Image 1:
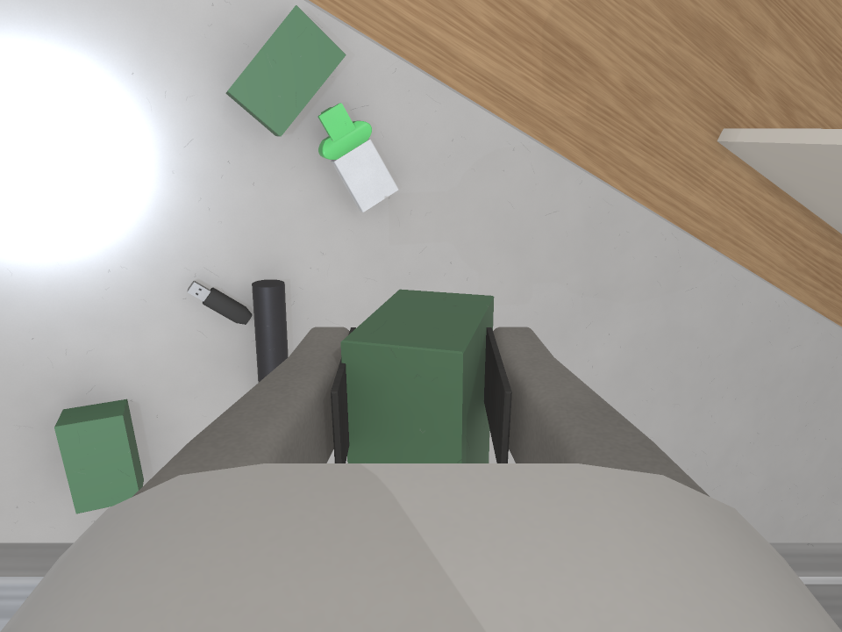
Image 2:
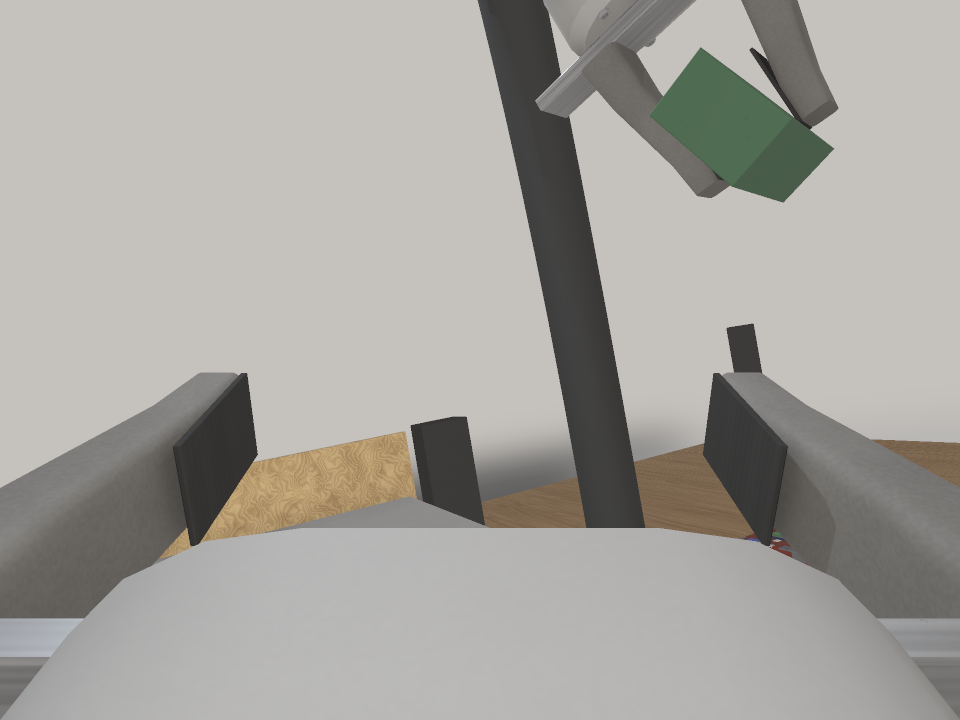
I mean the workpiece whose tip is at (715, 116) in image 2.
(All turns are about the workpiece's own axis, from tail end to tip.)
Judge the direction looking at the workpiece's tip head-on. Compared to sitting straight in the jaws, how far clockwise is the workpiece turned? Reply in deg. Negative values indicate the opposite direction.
-16

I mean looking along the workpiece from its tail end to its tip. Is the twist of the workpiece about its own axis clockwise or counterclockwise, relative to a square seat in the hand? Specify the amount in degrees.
clockwise, 16 degrees

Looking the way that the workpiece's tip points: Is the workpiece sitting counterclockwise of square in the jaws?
no

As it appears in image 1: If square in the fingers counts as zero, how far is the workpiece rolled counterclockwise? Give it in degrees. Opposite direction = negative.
-16
